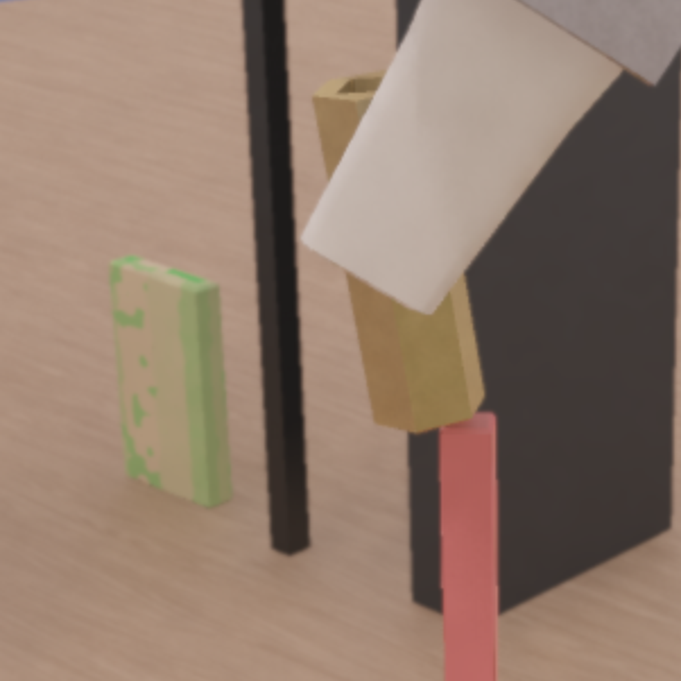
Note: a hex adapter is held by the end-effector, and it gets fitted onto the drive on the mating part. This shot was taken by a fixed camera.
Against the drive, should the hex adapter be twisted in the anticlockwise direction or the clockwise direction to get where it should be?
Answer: anticlockwise
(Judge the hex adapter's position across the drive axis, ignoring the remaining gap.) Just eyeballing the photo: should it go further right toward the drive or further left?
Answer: It should go further right.
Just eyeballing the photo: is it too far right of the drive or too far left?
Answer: It's too far left.
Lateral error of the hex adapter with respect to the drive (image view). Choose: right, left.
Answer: Left
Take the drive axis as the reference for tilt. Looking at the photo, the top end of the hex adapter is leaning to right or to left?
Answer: left
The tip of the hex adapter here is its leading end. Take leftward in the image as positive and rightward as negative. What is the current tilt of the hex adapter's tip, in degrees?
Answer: -8.1°
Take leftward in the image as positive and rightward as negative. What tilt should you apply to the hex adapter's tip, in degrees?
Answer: 8.1°
